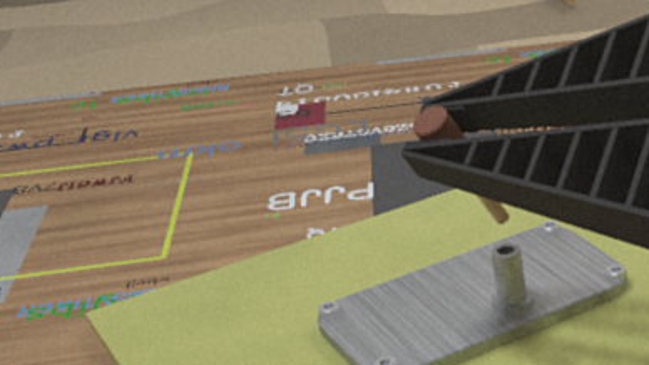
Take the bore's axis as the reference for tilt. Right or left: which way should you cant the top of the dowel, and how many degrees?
Right, 22 degrees
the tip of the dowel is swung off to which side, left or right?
right
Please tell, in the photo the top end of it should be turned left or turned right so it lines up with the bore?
right
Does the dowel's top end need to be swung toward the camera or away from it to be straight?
The top end needs to be swung away from the camera.
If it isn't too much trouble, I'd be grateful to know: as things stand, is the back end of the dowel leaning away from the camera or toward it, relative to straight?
Toward
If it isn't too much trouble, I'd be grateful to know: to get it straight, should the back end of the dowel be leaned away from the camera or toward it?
Away
